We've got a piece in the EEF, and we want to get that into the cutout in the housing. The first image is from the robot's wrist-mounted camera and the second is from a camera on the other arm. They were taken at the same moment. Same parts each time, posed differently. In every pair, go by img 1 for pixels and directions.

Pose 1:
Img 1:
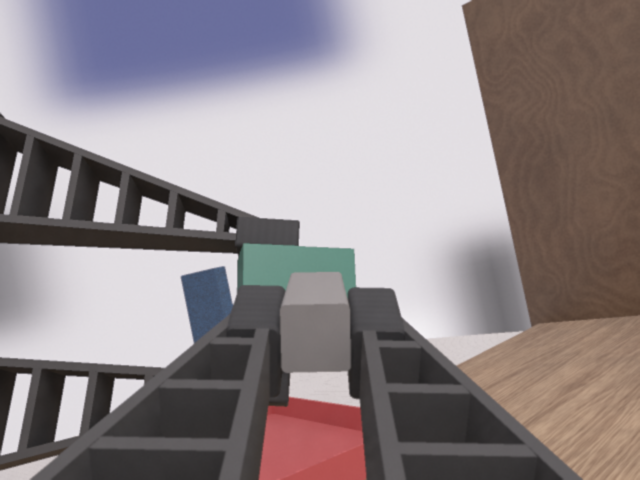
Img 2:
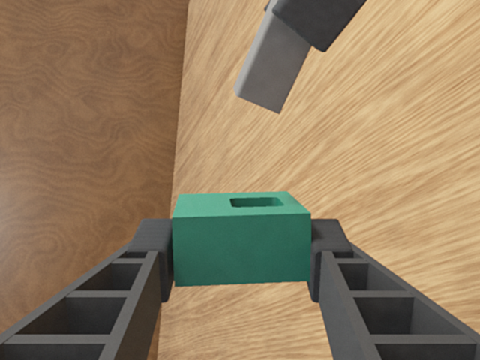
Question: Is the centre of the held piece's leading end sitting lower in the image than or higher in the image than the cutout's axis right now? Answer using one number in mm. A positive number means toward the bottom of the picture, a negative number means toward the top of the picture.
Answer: 0.1

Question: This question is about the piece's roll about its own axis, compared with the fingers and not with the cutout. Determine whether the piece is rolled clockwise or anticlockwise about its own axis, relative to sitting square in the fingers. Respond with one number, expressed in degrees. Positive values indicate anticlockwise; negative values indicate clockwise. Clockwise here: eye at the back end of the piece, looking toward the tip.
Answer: 2

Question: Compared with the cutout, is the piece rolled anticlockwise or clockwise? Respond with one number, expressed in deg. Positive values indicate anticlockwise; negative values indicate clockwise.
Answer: 2

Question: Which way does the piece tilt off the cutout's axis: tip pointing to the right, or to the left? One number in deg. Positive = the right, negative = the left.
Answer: 12

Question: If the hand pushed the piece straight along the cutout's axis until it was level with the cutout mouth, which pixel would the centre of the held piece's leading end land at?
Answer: (294, 319)

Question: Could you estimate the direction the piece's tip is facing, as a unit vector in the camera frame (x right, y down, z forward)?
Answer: [0.00, -0.09, 1.00]

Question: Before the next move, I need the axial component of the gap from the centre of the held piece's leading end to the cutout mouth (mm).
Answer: 28.0

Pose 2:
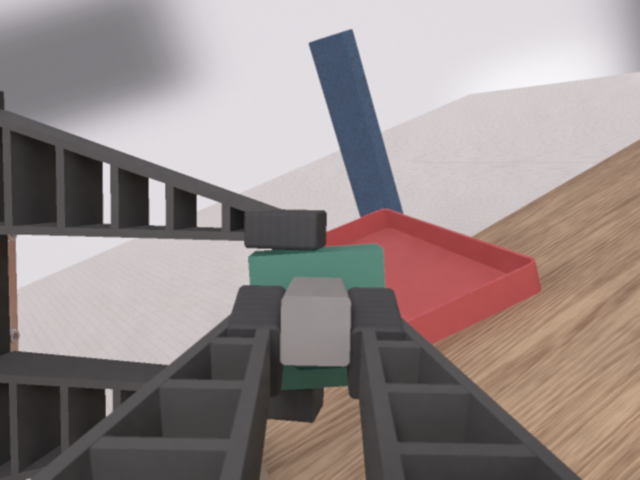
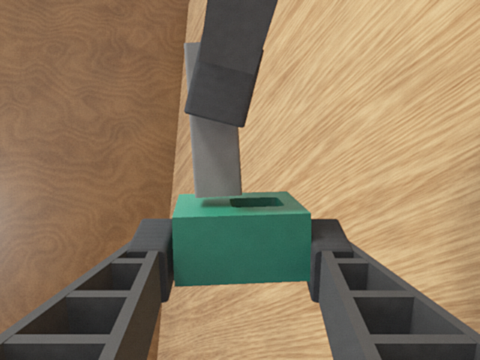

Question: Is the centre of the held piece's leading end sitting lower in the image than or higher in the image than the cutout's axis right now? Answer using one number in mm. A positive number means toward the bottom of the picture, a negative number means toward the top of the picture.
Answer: -10.1

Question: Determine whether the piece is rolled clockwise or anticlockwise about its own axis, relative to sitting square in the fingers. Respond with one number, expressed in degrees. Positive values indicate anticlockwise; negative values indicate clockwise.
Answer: 0

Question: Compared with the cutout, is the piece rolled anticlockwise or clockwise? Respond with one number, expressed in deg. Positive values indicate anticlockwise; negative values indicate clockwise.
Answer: -5

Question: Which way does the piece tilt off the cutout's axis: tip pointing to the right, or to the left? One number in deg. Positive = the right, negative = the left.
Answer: 0

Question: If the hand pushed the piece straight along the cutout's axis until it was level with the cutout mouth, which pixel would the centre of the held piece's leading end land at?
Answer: (317, 301)

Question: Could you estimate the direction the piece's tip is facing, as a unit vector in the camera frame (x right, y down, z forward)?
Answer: [0.00, -0.03, 1.00]

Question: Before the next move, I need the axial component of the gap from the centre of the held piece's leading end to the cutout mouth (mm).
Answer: 2.9

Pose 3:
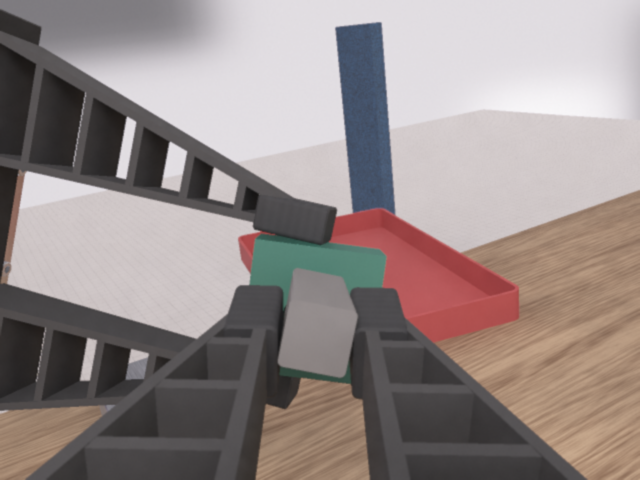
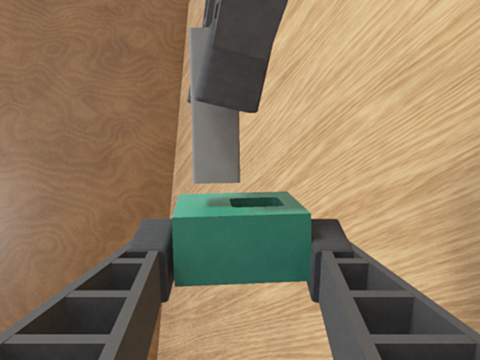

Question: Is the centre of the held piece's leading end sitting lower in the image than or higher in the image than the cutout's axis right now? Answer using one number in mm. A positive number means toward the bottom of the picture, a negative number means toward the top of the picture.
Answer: -10.5

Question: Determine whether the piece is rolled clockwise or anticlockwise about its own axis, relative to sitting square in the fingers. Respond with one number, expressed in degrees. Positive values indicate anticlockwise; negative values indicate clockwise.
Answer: -10

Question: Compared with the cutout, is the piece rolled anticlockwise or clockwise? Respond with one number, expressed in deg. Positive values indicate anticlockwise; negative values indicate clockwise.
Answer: -4

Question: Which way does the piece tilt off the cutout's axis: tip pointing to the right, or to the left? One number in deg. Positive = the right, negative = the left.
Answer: -1

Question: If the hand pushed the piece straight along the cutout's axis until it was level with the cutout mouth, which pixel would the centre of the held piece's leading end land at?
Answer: (314, 292)

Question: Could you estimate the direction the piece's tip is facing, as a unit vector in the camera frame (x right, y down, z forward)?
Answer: [-0.02, -0.10, 0.99]

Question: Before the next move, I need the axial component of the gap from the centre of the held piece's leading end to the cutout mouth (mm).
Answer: 6.3

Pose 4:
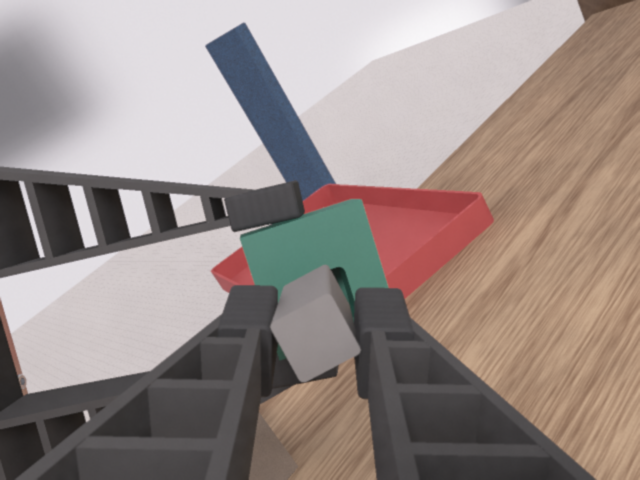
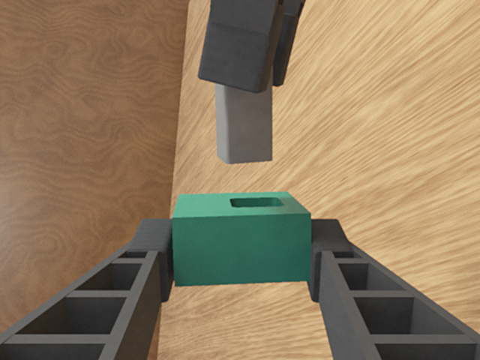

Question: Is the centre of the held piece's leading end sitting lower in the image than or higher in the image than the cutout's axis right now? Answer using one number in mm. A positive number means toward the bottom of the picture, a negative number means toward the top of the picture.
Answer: -2.4

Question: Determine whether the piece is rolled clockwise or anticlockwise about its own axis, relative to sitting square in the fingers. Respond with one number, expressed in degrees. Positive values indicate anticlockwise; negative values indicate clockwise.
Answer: 29

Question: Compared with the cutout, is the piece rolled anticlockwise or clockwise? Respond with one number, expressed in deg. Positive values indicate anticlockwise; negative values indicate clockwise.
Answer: 11

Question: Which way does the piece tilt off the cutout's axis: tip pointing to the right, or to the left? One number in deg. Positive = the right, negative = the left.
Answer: 6

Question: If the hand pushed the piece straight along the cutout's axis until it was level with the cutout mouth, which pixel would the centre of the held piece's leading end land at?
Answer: (311, 289)

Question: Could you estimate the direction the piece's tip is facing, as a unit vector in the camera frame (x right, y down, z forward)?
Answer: [0.00, -0.09, 1.00]

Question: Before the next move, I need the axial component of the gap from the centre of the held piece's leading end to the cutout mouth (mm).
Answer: 12.6

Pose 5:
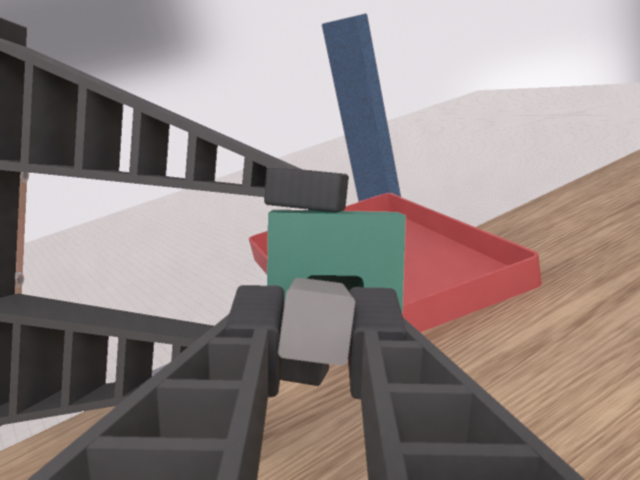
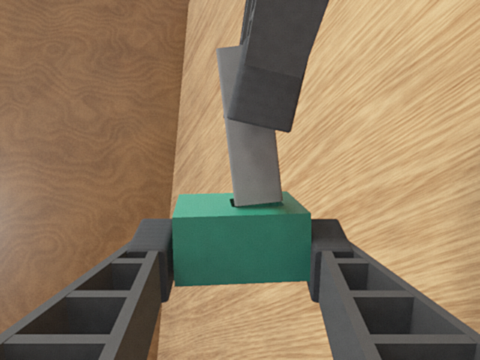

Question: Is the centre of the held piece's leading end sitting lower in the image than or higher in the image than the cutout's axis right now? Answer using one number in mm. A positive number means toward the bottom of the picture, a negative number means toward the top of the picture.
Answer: 0.2

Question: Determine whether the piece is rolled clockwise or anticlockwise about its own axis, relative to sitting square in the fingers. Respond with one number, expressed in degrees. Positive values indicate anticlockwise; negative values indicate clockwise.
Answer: -6

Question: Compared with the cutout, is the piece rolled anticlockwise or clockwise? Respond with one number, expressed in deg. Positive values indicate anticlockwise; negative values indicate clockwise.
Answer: -6

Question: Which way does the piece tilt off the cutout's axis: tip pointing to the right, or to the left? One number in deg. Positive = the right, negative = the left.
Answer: 0

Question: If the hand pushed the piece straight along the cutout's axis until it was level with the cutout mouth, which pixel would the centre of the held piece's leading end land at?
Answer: (316, 304)

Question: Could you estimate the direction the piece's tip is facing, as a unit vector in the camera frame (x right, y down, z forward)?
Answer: [-0.01, 0.01, 1.00]

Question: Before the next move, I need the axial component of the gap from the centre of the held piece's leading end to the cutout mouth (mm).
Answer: 1.6

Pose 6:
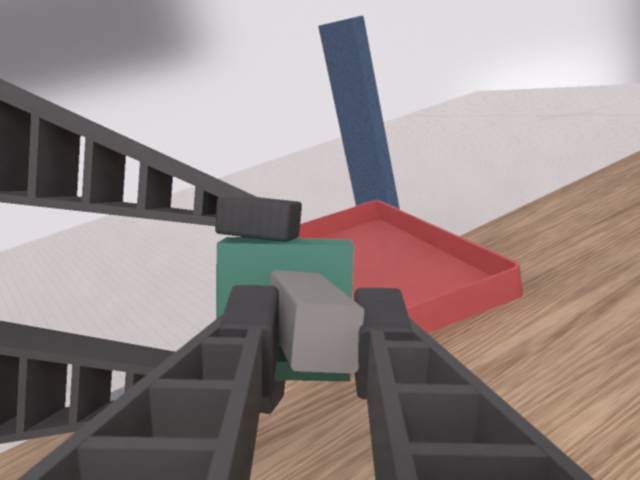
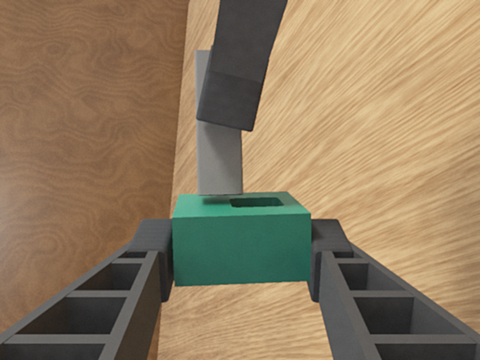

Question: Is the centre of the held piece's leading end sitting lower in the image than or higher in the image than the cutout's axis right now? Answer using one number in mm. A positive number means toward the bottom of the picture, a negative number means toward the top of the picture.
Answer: -9.5

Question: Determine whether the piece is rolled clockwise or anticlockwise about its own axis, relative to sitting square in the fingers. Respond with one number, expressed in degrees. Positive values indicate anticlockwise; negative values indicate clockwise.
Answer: -5

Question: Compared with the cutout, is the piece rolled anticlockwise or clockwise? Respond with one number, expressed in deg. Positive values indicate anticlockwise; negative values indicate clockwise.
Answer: -5

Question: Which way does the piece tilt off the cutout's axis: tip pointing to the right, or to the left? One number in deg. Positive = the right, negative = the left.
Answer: -11

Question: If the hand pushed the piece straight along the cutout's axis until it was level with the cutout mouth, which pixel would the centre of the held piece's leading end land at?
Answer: (295, 295)

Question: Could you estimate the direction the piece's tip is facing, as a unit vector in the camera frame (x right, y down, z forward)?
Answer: [-0.19, -0.10, 0.98]

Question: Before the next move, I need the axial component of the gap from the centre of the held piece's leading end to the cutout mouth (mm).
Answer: 1.8
